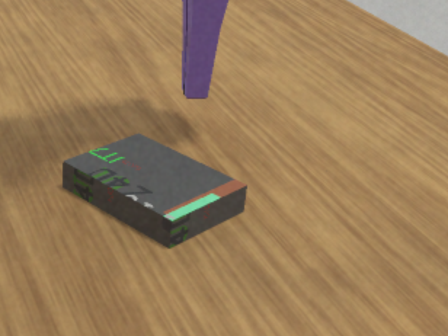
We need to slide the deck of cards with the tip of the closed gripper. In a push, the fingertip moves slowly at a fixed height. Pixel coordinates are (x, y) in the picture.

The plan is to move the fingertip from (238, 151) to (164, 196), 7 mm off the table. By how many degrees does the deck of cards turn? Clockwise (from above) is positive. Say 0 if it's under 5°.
34
